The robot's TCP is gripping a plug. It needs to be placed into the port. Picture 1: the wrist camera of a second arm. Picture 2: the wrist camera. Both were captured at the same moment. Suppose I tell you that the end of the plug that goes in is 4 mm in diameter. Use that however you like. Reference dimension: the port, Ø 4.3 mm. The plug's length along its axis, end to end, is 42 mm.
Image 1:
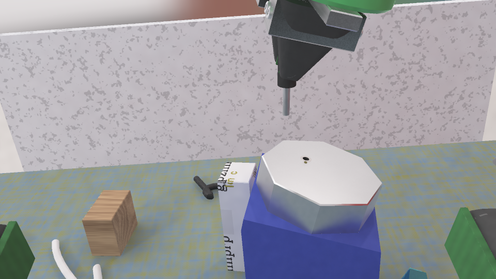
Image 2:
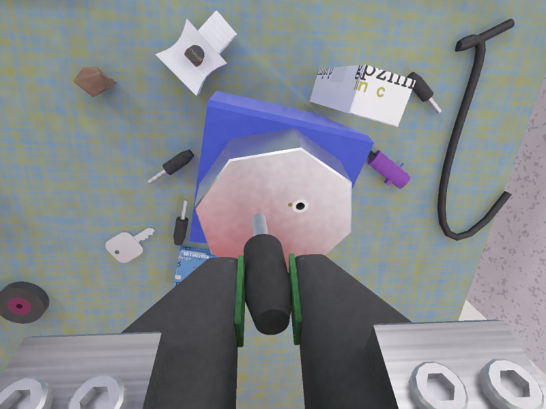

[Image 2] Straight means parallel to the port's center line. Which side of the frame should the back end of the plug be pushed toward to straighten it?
Left

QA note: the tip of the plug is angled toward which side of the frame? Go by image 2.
Left

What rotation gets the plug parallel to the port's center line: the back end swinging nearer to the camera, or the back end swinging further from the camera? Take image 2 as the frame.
further

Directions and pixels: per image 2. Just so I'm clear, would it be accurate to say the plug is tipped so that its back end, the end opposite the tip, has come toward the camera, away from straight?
Yes

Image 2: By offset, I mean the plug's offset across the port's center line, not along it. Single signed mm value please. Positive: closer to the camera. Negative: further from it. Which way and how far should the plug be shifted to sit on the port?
-27

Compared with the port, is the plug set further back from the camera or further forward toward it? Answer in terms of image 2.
Further forward
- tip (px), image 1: (285, 115)
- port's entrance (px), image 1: (305, 158)
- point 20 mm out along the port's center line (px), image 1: (313, 131)
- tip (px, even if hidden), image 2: (258, 218)
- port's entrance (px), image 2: (300, 206)
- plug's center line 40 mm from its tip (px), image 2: (271, 313)
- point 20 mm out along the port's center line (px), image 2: (307, 234)
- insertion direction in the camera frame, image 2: [-0.07, -0.58, 0.81]
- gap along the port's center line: 39 mm
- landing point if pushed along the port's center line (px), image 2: (255, 160)
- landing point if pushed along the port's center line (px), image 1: (272, 172)
